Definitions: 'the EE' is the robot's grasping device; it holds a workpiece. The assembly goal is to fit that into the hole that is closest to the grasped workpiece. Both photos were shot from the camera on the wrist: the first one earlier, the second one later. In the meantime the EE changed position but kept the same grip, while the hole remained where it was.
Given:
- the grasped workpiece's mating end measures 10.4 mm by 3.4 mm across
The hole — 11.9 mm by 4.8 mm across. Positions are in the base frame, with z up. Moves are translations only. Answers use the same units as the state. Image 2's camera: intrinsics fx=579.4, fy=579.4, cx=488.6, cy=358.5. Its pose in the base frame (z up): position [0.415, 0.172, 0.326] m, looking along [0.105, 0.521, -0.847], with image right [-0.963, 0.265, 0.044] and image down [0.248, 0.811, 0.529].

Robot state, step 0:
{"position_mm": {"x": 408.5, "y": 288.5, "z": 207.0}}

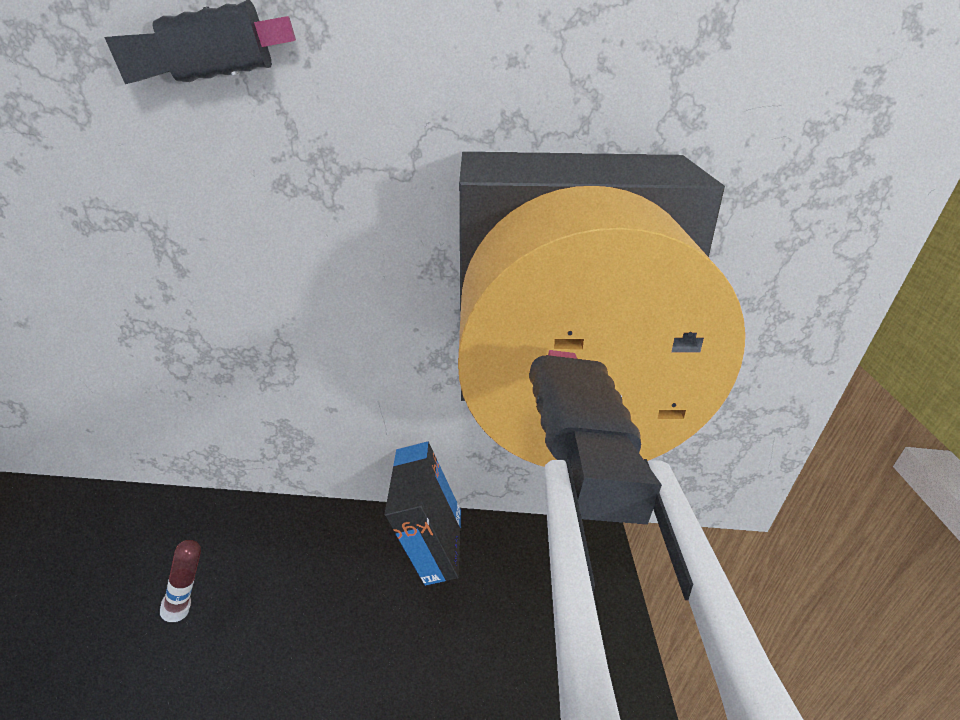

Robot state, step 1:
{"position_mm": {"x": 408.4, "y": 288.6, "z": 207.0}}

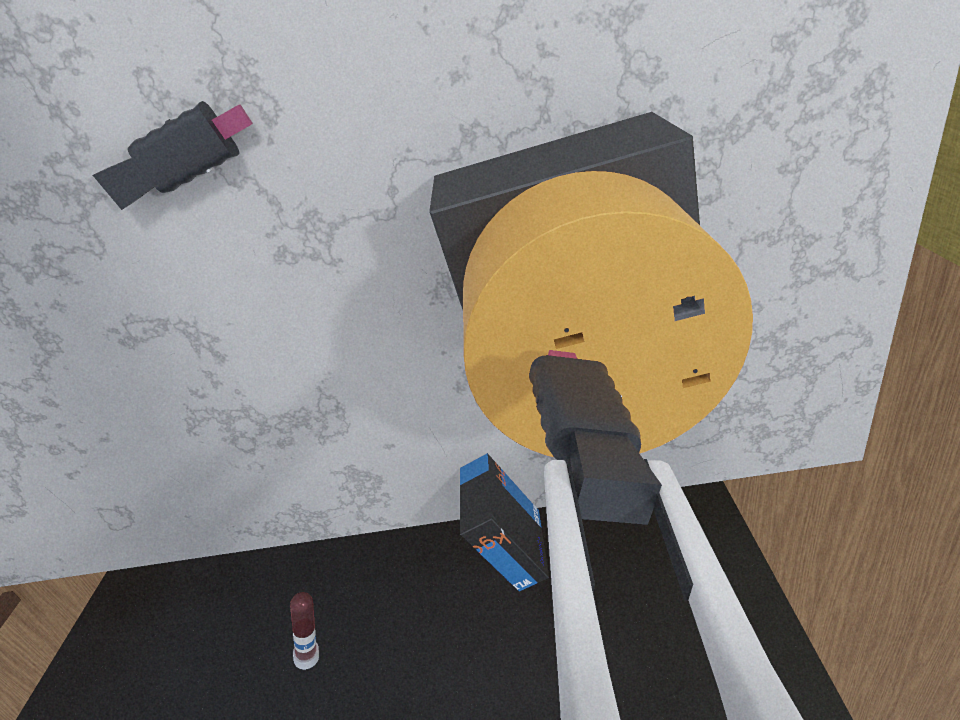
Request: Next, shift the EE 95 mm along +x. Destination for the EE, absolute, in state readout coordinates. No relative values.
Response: {"x": 503.4, "y": 288.6, "z": 207.0}
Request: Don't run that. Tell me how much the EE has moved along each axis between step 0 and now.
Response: {"x": -0.1, "y": 0.1, "z": 0.0}
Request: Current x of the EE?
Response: 408.4 mm
